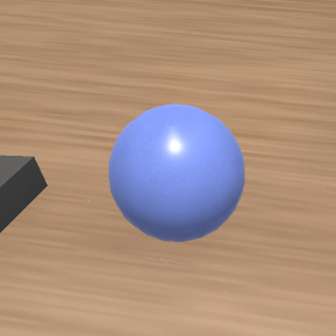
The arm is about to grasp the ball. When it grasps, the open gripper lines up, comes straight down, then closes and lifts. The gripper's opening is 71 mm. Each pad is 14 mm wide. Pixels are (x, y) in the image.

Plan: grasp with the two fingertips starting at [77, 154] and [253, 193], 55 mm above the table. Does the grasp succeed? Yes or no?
No
